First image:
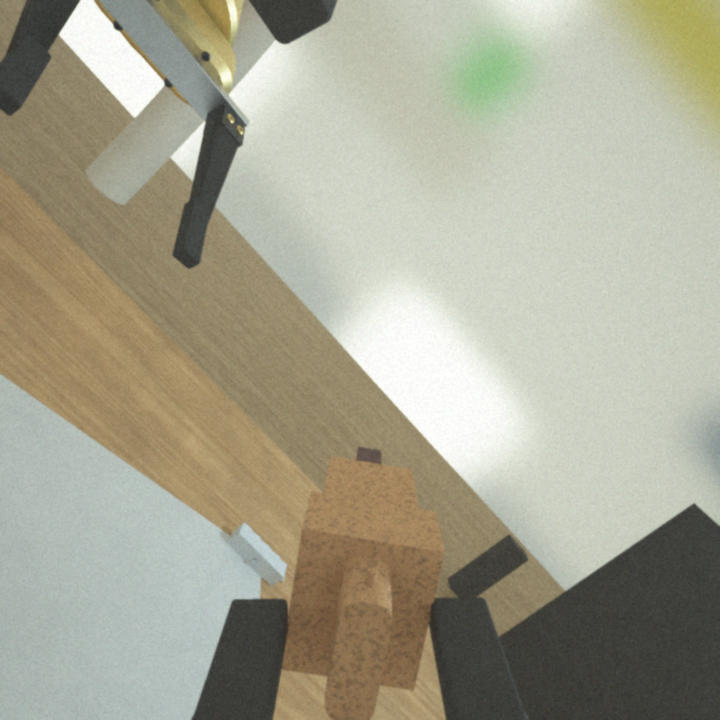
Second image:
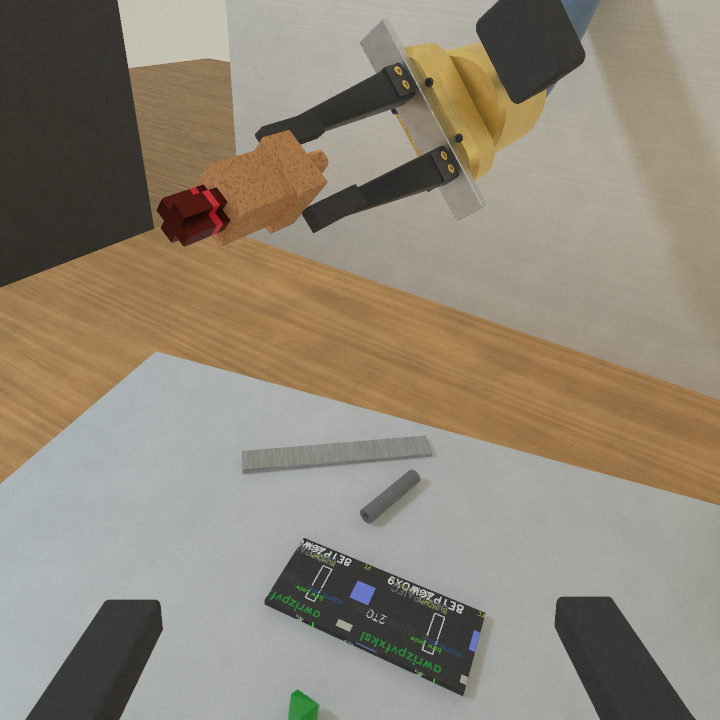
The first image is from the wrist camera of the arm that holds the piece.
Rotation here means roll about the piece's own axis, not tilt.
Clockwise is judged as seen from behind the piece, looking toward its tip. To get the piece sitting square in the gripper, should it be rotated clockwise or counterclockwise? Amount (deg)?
10 degrees counterclockwise
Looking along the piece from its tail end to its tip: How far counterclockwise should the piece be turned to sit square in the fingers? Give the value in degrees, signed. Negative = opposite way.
10
